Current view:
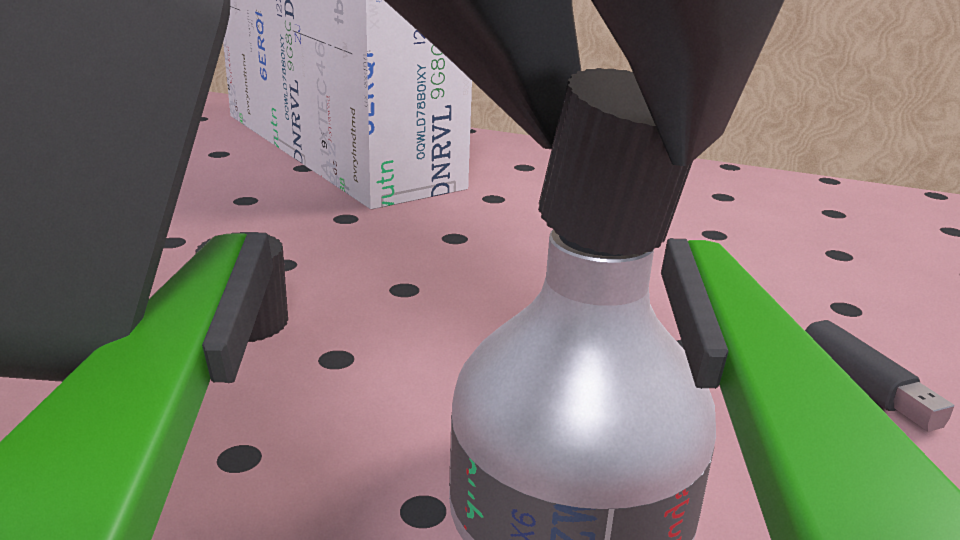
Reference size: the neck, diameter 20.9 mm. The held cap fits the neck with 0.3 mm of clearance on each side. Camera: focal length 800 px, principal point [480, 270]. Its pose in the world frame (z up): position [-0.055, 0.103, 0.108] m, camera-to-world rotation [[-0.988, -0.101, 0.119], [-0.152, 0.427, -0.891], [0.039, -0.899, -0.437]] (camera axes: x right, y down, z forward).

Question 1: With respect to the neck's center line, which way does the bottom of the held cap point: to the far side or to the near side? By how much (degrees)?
Far side, 7°
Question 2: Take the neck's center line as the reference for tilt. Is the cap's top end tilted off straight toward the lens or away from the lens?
Toward the lens, 7 degrees.
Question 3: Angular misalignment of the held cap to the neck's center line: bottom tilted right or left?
Left
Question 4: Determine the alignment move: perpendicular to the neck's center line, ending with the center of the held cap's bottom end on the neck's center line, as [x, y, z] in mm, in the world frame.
[-0.4, 1.5, 0.0]
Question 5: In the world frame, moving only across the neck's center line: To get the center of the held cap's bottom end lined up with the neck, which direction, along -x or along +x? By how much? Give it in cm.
-x, 0.04 cm
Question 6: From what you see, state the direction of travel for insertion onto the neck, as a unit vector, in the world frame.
[0.00, 0.00, -1.00]
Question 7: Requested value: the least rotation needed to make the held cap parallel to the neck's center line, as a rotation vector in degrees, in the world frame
[7, 9, 0]
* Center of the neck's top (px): [601, 238]
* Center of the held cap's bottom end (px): [602, 218]
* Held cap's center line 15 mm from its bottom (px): [622, 150]
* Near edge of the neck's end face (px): [599, 258]
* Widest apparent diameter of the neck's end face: 101 px
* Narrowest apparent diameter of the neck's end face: 39 px
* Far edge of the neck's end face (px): [603, 219]
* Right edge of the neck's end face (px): [652, 243]
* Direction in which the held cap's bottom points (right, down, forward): [-0.17, 0.82, 0.55]
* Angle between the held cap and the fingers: 29°
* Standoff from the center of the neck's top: 0.35 cm
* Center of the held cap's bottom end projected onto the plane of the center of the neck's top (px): [600, 234]
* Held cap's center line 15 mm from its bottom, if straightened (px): [610, 145]
